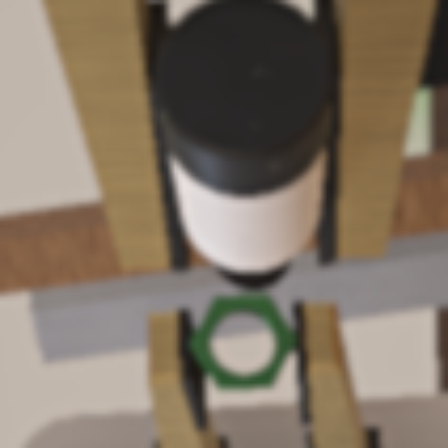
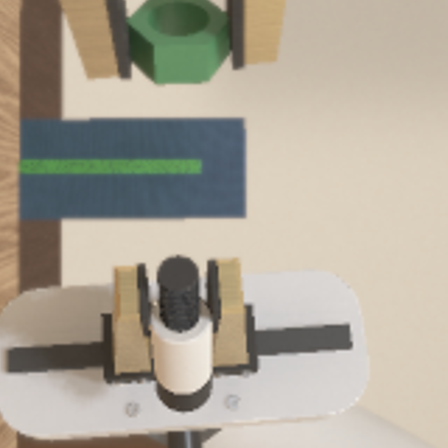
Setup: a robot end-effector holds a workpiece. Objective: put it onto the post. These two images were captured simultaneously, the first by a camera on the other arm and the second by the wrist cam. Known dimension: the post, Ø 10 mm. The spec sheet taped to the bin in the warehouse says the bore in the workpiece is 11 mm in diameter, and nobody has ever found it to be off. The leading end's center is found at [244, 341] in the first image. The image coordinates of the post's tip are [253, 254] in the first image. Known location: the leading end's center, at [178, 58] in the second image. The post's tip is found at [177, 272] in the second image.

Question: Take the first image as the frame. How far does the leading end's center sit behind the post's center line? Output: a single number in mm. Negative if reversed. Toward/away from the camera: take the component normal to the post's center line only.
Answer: 3.4
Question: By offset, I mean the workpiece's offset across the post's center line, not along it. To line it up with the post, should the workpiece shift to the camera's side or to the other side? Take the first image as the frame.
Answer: the camera's side
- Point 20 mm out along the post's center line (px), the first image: [255, 294]
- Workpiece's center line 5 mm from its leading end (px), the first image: [243, 343]
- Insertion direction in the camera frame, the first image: [-0.03, -0.21, -0.98]
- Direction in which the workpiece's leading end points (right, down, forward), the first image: [0.02, -0.07, -1.00]
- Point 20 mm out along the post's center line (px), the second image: [175, 220]
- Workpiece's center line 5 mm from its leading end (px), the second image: [178, 35]
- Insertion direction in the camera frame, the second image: [0.04, 0.67, 0.74]
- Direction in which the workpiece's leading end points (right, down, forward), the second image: [0.00, 0.78, 0.63]
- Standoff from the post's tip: 65.0 mm
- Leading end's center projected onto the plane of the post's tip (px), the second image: [186, 259]
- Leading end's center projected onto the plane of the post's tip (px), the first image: [233, 229]
